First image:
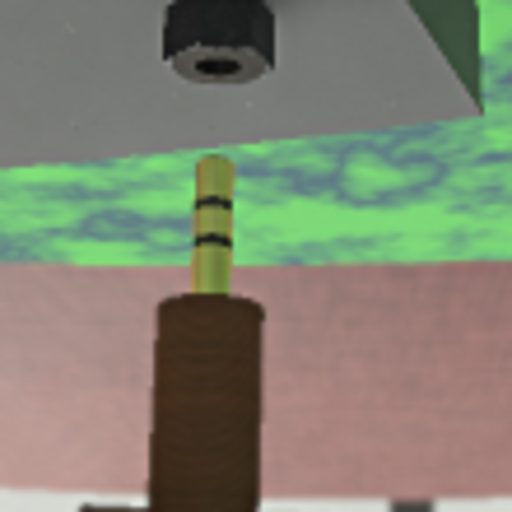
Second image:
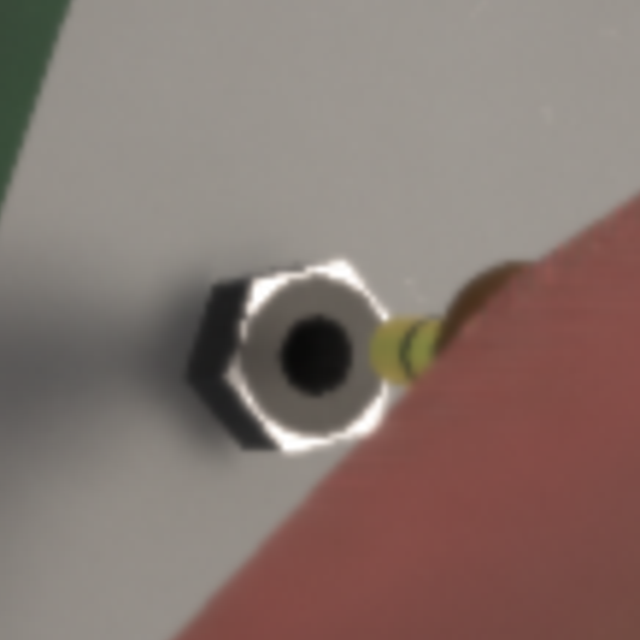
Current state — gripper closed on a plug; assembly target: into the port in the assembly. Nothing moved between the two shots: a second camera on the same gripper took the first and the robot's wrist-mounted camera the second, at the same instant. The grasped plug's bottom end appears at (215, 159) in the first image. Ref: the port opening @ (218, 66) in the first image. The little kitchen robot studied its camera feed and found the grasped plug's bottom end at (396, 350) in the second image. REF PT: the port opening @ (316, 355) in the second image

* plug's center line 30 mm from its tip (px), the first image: (203, 490)
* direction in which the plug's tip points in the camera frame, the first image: [0.05, -0.85, 0.53]
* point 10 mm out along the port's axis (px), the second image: (402, 354)
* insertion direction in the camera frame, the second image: [-0.57, 0.11, 0.82]
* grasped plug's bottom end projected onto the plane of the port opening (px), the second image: (319, 352)
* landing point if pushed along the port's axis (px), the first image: (218, 67)

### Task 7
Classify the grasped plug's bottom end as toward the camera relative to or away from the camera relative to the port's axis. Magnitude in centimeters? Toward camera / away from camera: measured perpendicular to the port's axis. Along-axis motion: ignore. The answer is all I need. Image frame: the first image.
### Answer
away, 0.03 cm
